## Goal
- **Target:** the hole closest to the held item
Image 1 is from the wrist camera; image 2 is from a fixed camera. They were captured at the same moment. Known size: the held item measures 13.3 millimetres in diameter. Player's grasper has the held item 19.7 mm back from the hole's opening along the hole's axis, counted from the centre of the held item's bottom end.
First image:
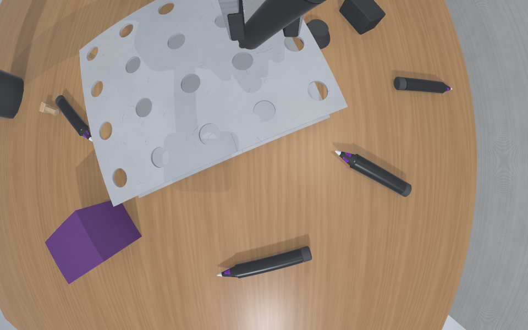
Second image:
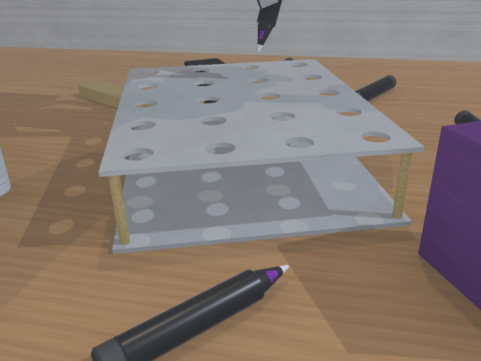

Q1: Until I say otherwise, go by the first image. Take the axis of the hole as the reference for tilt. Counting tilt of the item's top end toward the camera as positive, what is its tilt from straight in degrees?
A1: 15.9°
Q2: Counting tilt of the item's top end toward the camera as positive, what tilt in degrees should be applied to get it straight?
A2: -15.9°
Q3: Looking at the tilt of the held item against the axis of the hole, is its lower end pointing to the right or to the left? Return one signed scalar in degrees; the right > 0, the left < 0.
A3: -18.0
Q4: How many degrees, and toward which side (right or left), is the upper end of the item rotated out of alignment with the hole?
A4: 18.0° to the right
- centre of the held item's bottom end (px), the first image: [239, 47]
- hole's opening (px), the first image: [242, 60]
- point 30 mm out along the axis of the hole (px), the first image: [238, 39]
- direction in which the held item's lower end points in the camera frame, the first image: [-0.37, -0.21, 0.90]
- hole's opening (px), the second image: [258, 80]
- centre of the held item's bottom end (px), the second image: [258, 51]
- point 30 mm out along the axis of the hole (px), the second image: [258, 36]
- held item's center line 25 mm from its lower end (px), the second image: [268, 15]
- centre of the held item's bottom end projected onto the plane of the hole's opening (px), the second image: [258, 80]
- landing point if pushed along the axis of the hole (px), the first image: [242, 60]
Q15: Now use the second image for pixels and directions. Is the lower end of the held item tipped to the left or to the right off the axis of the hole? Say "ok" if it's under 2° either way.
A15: left
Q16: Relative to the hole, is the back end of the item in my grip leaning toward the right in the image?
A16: Yes
